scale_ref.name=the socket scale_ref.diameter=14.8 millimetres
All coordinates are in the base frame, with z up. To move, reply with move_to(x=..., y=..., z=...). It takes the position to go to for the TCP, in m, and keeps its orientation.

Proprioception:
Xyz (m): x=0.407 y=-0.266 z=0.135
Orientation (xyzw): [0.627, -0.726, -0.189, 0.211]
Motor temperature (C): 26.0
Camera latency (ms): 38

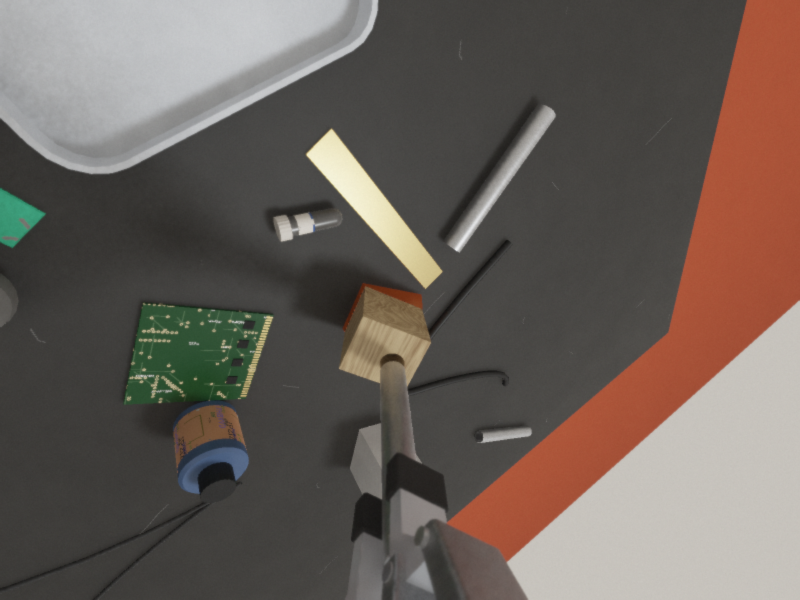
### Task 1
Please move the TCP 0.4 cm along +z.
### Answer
move_to(x=0.407, y=-0.266, z=0.139)
